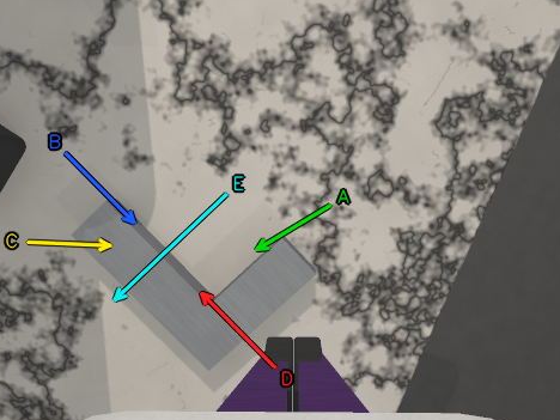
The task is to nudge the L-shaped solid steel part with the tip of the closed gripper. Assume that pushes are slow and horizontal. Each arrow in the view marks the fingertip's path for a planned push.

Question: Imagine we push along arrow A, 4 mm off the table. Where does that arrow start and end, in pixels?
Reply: From [329, 205] to [257, 249]

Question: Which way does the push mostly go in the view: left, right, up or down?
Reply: left

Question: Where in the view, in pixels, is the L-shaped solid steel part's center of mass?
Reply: [197, 285]

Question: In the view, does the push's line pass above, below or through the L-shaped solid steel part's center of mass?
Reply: Through it

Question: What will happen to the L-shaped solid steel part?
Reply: It slides along with almost no turn.
